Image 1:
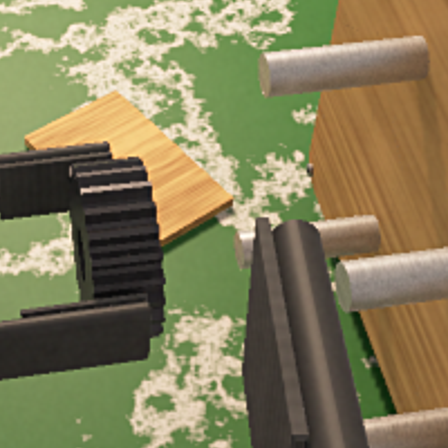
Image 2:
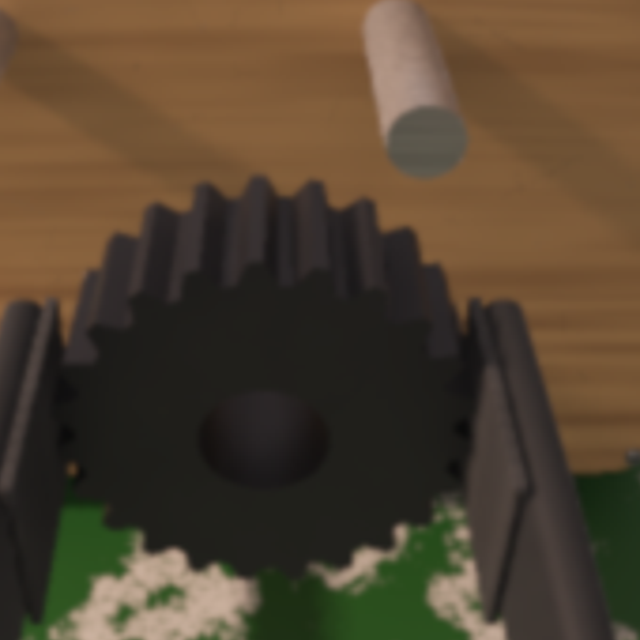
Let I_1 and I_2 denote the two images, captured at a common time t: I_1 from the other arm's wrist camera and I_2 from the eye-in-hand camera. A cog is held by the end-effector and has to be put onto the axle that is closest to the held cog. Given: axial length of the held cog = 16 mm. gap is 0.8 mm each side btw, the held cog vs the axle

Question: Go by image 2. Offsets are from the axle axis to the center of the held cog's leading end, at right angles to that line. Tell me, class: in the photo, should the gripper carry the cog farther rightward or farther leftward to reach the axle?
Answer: It should carry it farther rightward.
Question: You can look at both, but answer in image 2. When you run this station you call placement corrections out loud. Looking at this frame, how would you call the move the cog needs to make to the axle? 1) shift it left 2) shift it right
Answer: 2
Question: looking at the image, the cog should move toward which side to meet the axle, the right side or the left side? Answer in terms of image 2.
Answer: the right side
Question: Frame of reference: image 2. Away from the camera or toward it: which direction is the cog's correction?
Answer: Toward the camera.
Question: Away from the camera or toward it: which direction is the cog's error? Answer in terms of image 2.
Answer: Away from the camera.
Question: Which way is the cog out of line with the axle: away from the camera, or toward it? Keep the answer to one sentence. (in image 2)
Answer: It is out of line away from the camera.
